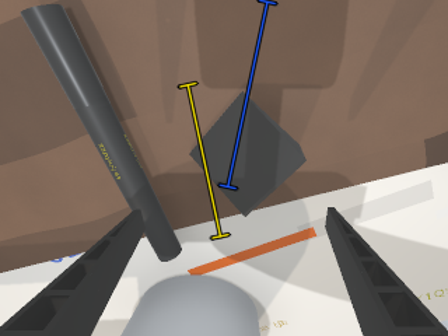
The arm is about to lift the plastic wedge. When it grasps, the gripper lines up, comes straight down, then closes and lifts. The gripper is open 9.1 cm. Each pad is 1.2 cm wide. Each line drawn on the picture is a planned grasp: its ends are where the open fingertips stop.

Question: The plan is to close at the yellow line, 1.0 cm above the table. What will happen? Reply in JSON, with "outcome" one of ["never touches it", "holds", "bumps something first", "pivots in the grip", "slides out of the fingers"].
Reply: {"outcome": "slides out of the fingers"}
